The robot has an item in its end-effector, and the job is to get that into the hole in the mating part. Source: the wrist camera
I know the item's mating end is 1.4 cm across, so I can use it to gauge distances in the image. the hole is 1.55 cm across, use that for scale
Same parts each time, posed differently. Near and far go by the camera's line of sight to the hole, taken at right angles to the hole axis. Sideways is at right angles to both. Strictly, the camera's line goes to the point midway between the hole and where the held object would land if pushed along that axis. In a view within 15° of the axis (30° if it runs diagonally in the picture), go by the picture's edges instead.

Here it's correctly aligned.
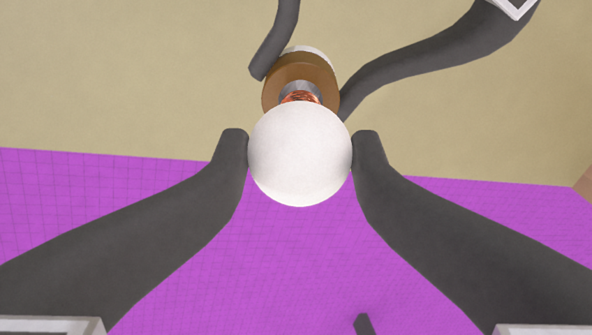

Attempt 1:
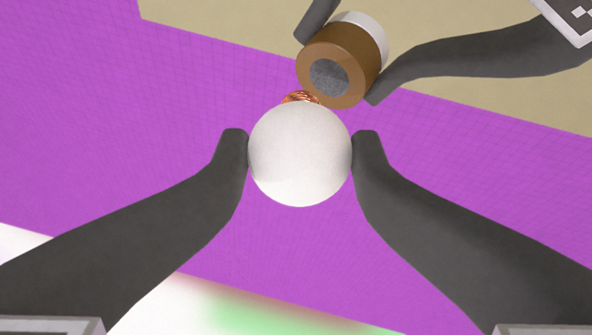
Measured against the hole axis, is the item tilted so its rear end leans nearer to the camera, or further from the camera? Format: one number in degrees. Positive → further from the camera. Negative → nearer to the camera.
-31

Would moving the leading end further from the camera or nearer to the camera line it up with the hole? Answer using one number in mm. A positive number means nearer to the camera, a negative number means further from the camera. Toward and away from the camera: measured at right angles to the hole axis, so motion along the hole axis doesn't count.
+2.8

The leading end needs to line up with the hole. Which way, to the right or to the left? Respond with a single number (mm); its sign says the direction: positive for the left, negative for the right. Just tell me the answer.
-0.9

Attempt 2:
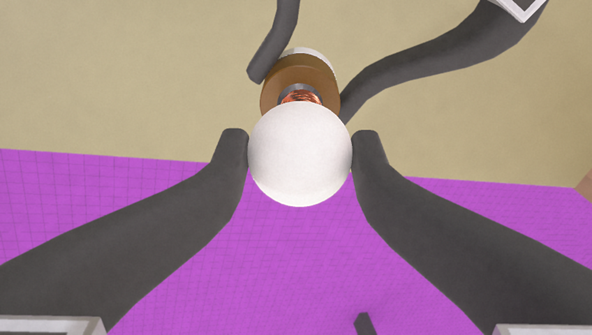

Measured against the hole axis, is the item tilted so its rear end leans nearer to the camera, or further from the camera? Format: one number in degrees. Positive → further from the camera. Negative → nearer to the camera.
0

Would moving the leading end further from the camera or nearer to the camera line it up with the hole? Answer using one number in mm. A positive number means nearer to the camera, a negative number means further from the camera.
-0.1

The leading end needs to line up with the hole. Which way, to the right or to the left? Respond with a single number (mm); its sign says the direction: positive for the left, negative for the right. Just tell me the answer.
+0.4

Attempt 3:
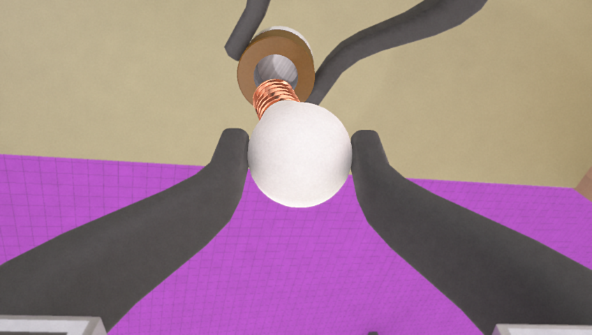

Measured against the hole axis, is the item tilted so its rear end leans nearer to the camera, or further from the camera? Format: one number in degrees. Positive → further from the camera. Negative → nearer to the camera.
+8

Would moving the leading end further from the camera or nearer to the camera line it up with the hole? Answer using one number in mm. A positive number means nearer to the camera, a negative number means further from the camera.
+2.9

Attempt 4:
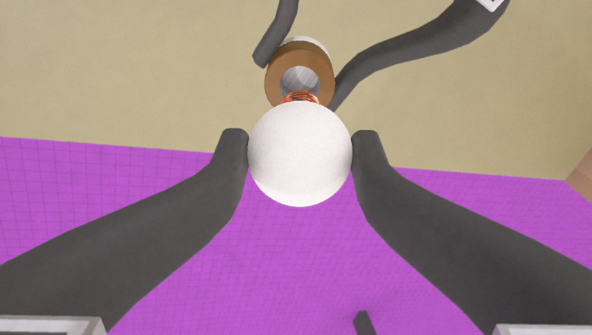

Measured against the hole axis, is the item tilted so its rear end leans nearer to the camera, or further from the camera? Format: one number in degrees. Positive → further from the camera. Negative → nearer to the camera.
0

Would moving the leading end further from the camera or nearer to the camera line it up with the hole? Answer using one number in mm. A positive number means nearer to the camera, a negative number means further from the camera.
-0.2

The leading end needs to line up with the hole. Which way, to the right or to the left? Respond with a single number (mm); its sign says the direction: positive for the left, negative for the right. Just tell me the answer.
+0.4

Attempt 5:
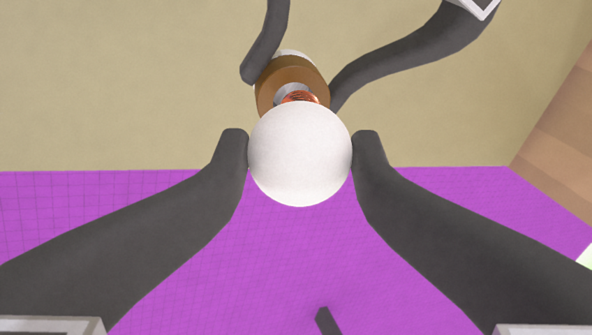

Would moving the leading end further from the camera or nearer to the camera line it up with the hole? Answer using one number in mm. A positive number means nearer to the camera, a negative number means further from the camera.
-2.8

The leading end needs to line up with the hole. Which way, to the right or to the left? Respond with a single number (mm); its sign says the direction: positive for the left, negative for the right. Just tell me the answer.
+1.3

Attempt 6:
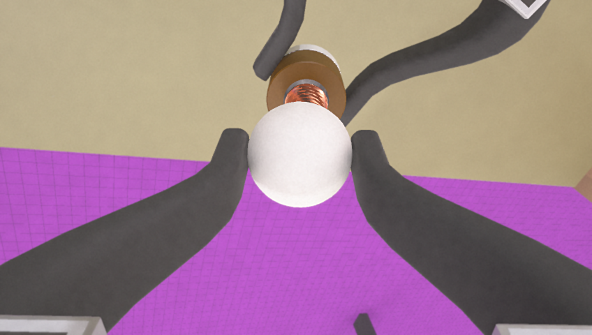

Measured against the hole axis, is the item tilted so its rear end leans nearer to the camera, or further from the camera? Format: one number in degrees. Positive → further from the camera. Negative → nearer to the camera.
+5

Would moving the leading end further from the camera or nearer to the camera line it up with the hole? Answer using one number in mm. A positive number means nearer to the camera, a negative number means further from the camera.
-1.6

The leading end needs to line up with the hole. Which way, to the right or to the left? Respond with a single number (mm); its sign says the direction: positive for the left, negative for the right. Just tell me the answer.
+0.1

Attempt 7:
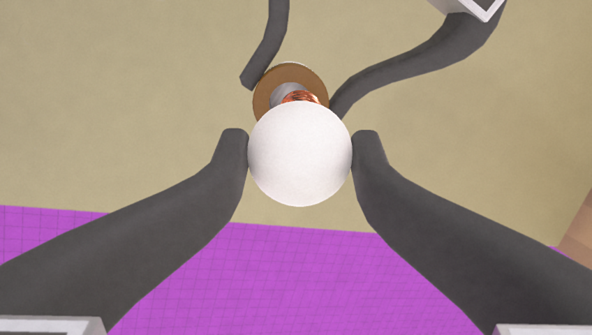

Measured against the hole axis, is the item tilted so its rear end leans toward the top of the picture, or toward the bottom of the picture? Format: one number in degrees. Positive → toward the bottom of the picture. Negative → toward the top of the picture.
+13

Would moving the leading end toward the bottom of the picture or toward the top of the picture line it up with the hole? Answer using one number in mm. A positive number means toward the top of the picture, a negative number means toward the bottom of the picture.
0.0

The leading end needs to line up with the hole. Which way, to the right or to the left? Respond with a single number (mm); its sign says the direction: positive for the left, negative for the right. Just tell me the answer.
+2.9
